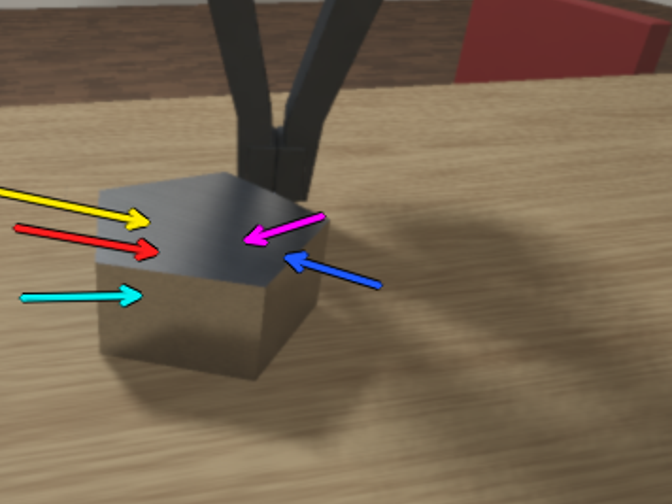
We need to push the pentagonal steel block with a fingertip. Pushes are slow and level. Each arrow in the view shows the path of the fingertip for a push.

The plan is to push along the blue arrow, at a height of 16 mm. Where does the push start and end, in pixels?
From (378, 285) to (287, 257)

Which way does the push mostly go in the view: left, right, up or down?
left

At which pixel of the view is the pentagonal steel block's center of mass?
(200, 265)

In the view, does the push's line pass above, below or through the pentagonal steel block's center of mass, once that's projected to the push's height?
Above it

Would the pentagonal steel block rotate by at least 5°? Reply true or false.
true
